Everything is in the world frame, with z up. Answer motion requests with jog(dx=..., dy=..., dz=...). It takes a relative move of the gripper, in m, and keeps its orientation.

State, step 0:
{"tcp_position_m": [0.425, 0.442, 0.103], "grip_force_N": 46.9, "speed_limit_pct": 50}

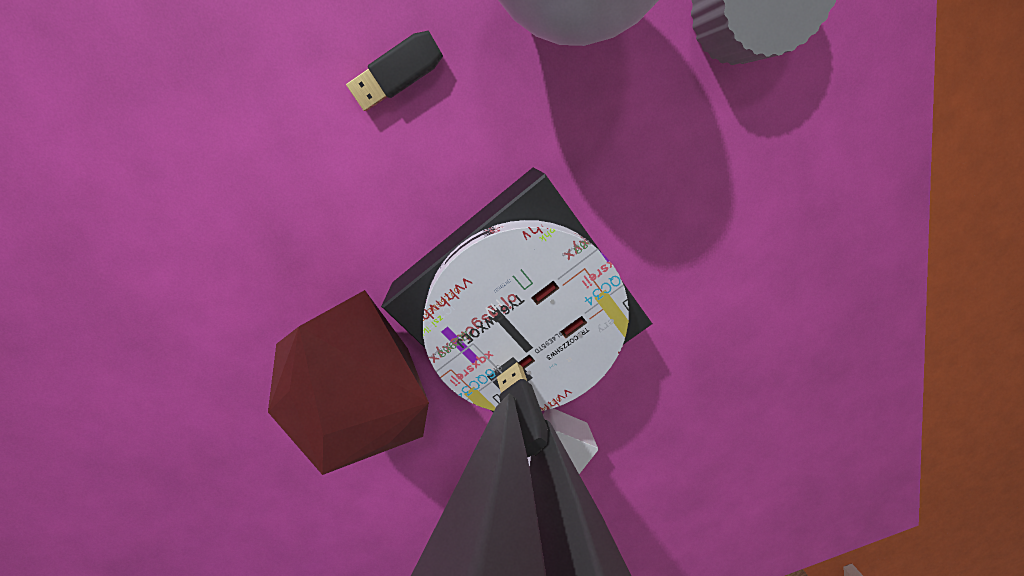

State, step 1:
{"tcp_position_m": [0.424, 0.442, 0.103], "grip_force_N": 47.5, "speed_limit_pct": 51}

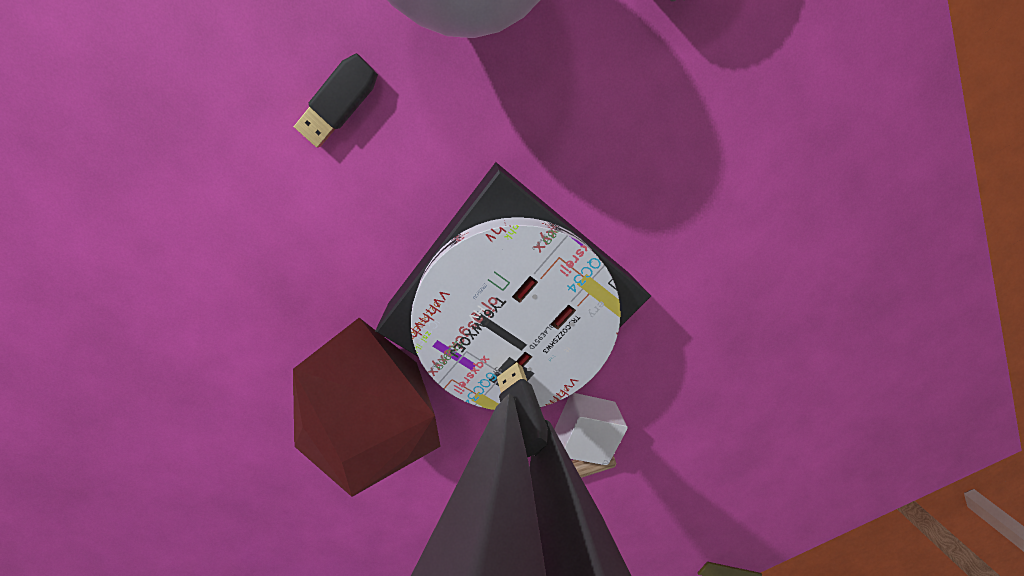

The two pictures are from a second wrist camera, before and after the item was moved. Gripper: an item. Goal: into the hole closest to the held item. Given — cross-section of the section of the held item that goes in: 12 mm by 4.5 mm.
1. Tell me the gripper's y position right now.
0.442
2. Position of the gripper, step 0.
[0.425, 0.442, 0.103]
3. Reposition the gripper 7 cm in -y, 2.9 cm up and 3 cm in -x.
jog(dx=-0.030, dy=-0.070, dz=0.029)
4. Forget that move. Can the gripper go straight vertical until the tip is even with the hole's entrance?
jog(dx=0.000, dy=0.000, dz=-0.001)
